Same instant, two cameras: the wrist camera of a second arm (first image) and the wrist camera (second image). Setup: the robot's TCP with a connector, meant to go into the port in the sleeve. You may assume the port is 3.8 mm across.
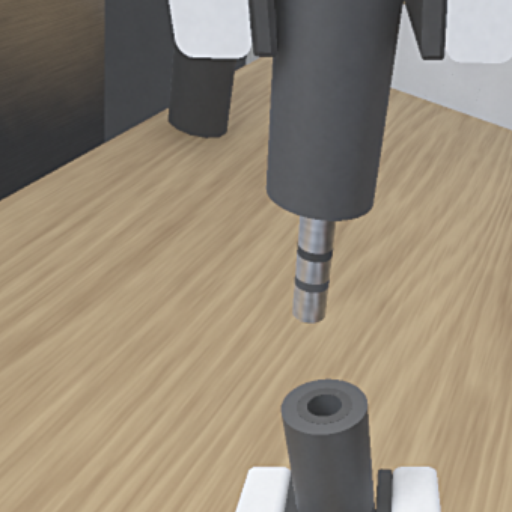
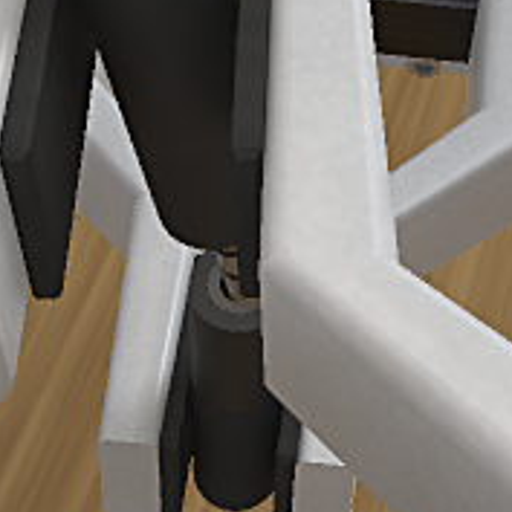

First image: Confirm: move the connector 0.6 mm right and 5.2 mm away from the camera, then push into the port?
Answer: Not yet. That move goes the wrong way. Swing the connector's rear end 10° left, pivoting on its leading end. Shift the connector 0.6 mm right and 5.2 mm toward the camera. Then guide it straight in.
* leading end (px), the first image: (308, 317)
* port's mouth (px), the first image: (324, 405)
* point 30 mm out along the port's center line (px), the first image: (292, 127)
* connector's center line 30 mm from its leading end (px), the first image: (338, 11)
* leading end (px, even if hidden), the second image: (250, 289)
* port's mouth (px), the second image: (240, 283)
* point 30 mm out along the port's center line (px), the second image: (244, 78)
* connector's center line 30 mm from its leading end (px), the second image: (180, 64)
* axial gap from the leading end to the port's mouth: 8.0 mm
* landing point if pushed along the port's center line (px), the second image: (248, 336)
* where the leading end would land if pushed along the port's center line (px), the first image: (315, 376)

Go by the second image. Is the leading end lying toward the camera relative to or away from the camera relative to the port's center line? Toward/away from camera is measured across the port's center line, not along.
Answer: toward

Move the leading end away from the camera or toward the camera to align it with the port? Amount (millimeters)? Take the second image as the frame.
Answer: away, 5.2 mm
